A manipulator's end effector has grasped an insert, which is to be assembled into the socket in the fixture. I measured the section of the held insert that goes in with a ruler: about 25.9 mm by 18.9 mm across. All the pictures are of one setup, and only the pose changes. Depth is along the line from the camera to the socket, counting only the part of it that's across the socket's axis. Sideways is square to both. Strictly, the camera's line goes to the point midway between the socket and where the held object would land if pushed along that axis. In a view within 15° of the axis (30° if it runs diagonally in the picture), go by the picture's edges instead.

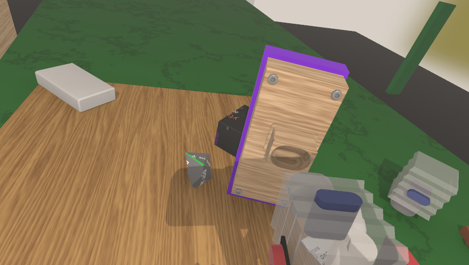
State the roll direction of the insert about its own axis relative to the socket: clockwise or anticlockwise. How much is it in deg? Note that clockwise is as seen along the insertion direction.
anticlockwise, 4°
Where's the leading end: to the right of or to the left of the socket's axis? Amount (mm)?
right, 9.1 mm
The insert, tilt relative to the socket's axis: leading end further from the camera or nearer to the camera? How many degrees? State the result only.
further, 4°
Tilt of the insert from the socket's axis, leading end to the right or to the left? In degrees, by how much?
left, 9°
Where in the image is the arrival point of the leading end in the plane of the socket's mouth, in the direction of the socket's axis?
(305, 160)

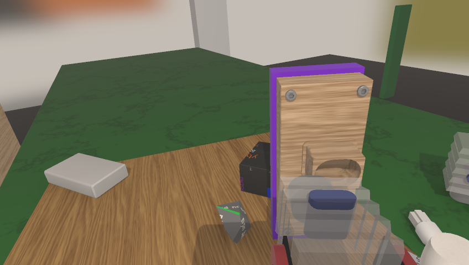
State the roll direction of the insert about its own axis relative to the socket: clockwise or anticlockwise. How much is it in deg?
clockwise, 4°
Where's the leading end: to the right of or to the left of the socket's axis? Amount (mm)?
left, 17.8 mm
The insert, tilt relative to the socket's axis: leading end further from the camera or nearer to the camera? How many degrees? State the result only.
0°
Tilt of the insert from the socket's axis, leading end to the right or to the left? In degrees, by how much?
right, 1°
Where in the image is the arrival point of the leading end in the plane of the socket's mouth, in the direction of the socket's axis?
(309, 187)

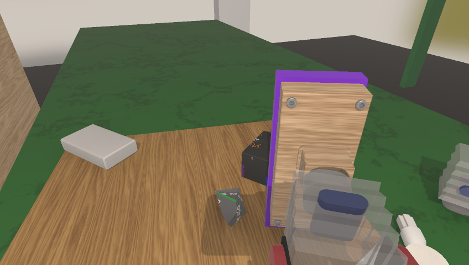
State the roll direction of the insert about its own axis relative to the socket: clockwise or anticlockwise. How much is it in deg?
clockwise, 2°
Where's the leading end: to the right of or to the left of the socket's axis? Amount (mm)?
left, 1.0 mm
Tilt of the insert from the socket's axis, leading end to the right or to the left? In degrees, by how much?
right, 7°
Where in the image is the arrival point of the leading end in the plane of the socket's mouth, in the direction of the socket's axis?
(323, 172)

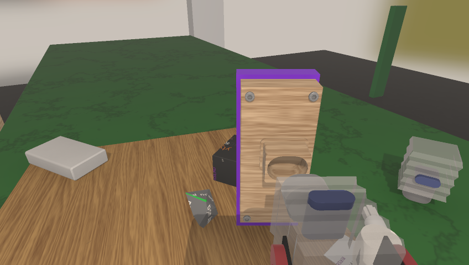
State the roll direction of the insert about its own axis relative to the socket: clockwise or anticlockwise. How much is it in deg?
clockwise, 2°
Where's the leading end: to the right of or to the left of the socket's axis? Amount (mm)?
right, 5.6 mm
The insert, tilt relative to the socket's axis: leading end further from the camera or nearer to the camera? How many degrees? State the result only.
nearer, 1°
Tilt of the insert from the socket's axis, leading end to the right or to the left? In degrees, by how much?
left, 3°
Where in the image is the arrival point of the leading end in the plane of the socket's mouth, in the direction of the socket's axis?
(296, 168)

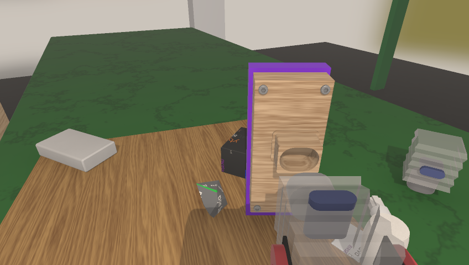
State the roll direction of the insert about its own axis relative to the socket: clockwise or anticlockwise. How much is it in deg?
0°
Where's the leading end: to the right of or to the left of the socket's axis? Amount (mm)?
0.0 mm
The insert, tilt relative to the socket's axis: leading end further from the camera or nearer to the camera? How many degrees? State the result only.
0°
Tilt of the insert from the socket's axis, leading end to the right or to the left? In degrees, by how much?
0°
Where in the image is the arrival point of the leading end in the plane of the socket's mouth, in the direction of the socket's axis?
(299, 159)

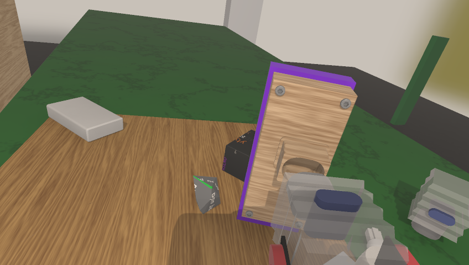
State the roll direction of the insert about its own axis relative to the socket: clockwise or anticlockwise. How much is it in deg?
anticlockwise, 2°
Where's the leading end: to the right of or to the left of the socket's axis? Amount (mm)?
right, 1.8 mm
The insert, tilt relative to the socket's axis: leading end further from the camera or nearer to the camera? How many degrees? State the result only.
nearer, 3°
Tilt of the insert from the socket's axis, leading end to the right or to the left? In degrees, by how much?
left, 7°
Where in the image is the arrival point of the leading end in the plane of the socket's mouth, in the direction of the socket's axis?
(306, 172)

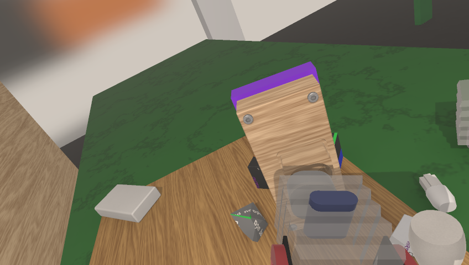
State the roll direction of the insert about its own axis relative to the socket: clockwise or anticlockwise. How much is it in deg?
clockwise, 21°
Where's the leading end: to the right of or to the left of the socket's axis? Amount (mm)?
left, 2.1 mm
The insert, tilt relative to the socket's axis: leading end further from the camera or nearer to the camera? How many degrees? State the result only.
nearer, 1°
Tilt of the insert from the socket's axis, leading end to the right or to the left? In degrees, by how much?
0°
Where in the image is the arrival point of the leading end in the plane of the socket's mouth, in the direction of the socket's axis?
(305, 173)

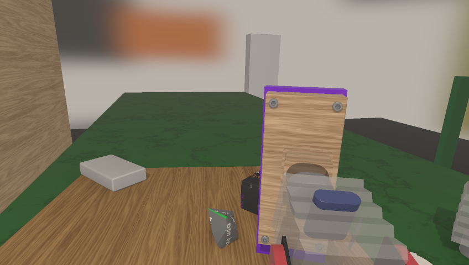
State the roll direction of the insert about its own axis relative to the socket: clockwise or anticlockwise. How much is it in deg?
clockwise, 5°
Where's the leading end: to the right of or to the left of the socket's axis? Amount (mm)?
0.0 mm
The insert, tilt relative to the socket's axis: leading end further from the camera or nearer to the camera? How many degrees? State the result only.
nearer, 16°
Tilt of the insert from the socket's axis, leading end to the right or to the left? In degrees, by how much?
left, 9°
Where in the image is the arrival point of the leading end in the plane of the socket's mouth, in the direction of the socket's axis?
(307, 177)
